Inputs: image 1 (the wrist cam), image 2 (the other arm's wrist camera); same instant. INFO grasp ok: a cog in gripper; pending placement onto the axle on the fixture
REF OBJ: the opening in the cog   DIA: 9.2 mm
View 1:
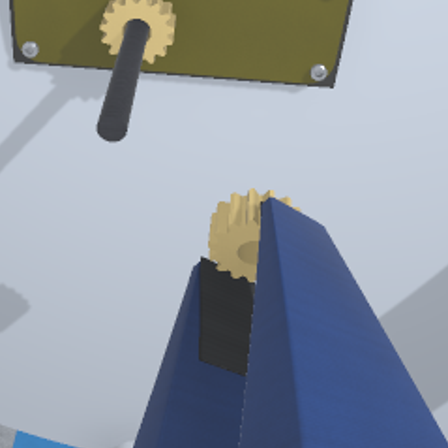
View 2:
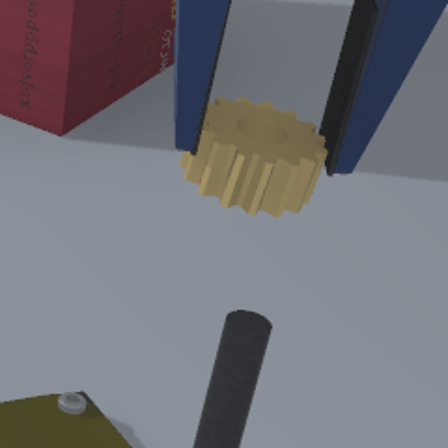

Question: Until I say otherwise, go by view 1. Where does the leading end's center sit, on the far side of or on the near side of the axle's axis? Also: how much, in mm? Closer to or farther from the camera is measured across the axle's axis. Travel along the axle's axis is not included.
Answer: far side, 24.7 mm
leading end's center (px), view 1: (257, 222)
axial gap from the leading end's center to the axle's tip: 2.8 mm
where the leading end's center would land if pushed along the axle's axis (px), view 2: (241, 194)
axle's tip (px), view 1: (111, 129)
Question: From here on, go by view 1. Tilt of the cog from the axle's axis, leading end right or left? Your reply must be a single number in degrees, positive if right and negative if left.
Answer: 5
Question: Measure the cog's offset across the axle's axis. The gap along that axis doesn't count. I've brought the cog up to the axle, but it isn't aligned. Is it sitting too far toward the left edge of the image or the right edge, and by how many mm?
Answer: The right edge, 36.3 mm
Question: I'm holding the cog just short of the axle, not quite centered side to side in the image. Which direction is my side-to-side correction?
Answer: Leftward.
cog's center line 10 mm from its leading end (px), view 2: (261, 132)
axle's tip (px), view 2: (248, 322)
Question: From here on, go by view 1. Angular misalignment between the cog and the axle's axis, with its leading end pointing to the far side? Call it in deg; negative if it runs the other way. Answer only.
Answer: -2
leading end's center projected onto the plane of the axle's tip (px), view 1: (256, 214)
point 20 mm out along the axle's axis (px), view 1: (97, 186)
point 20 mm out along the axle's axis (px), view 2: (278, 211)
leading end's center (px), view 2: (244, 180)
